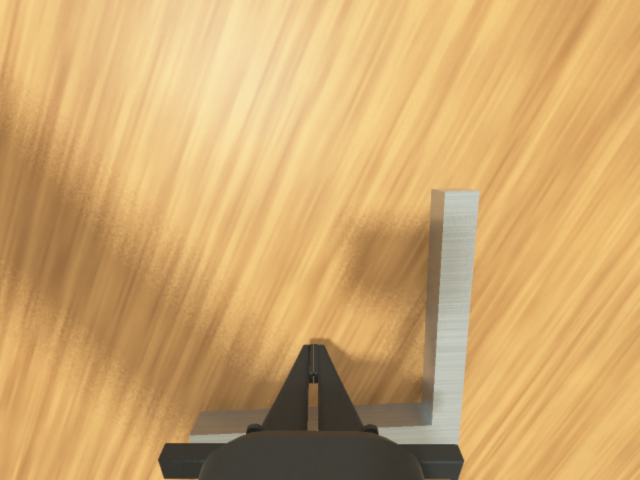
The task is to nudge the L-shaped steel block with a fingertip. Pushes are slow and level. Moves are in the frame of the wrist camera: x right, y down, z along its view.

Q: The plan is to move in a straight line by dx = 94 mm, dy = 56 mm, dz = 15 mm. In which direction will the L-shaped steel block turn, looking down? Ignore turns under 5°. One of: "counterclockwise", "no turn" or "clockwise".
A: no turn
